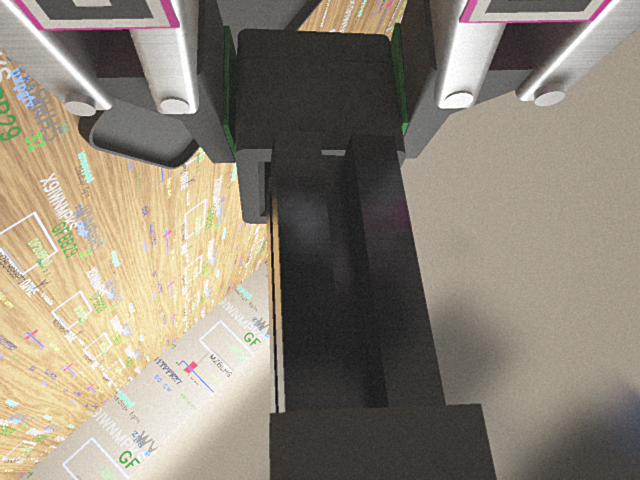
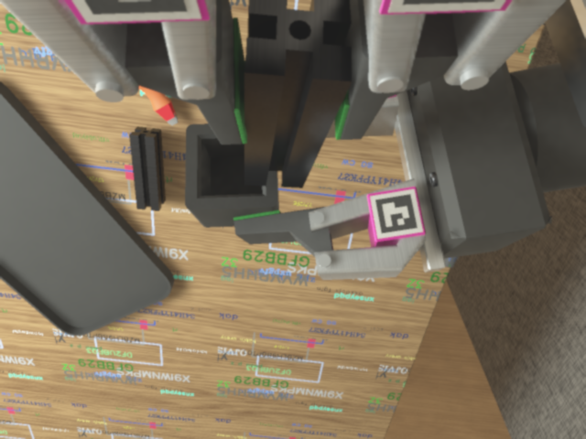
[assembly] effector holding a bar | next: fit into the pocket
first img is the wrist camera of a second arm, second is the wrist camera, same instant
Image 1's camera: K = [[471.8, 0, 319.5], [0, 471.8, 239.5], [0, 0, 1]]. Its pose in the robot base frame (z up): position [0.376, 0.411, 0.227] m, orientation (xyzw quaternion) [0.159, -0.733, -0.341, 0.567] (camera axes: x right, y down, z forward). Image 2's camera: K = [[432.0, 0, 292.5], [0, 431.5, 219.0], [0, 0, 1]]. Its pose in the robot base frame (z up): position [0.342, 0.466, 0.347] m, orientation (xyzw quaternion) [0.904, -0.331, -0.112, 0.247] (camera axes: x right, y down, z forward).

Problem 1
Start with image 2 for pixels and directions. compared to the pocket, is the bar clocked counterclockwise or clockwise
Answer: clockwise
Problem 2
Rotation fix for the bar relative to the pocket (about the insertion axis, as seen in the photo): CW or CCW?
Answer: CCW
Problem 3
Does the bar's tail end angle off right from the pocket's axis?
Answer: Yes
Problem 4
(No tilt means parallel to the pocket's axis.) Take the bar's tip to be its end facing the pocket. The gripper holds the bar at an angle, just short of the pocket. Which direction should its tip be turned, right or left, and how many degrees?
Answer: Right, 5.5 degrees
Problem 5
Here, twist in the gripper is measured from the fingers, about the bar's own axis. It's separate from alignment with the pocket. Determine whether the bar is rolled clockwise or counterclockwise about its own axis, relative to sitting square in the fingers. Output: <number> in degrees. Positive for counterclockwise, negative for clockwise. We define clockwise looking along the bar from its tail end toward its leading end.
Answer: -4.1
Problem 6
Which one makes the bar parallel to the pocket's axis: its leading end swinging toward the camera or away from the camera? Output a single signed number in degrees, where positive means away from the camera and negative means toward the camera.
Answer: -1.9
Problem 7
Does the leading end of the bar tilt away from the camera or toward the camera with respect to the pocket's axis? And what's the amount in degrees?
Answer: 1.9° away
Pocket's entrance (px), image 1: [315, 192]
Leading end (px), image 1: [324, 170]
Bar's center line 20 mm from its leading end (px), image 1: [334, 270]
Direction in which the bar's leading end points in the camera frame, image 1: [-0.08, -0.88, 0.47]
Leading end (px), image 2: [274, 159]
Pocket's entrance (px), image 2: [231, 164]
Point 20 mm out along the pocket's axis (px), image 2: [222, 142]
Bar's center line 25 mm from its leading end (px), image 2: [280, 128]
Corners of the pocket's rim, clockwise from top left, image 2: [200, 137], [260, 135], [262, 192], [200, 195]
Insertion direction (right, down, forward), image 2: [-0.01, 0.23, 0.97]
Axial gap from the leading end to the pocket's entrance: 4.0 mm
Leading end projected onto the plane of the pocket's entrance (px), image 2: [275, 163]
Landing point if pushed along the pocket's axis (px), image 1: [323, 151]
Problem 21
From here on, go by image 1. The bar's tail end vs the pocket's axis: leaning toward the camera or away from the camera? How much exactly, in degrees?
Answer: 5.6° toward
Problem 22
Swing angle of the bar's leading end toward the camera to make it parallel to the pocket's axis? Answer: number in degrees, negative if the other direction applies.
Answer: +5.6
